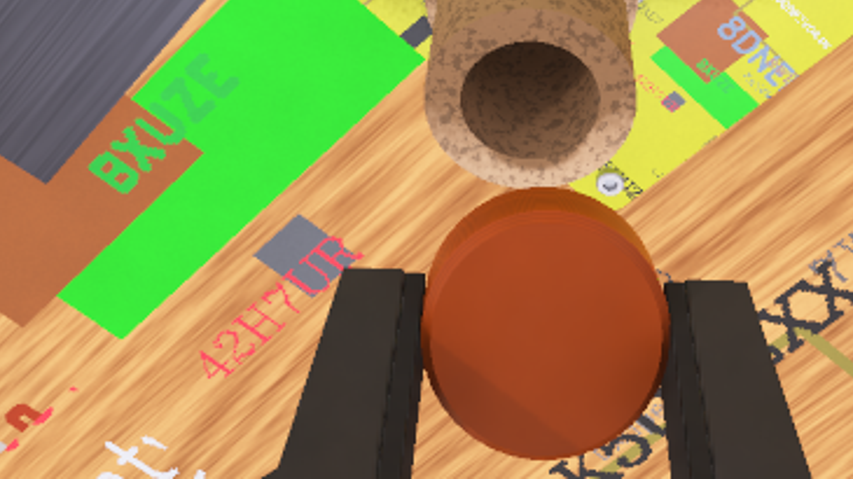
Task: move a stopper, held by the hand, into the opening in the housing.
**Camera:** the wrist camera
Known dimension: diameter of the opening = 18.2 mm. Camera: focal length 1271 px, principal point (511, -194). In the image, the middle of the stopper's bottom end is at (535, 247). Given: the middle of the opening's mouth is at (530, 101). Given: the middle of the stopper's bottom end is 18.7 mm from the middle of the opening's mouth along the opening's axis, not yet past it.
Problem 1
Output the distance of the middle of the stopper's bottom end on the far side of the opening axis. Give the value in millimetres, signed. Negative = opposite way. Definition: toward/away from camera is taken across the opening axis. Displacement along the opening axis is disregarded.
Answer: 8
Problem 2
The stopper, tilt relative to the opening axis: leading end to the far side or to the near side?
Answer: Far side
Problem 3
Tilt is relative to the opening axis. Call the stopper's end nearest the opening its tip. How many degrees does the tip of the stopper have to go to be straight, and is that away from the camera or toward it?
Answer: 22°, toward the camera
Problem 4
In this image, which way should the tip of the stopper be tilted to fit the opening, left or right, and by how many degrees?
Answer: Right, 2 degrees
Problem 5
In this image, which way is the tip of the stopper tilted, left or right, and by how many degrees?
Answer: Left, 2 degrees
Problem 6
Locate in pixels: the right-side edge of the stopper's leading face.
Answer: (594, 247)
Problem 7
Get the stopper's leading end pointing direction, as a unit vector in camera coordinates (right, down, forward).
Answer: [-0.02, 0.00, 1.00]
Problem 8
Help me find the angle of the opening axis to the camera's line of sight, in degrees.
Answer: 35
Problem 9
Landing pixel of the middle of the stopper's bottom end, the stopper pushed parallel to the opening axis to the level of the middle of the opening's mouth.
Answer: (536, 149)
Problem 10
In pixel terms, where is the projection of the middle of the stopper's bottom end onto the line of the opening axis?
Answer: (528, 195)
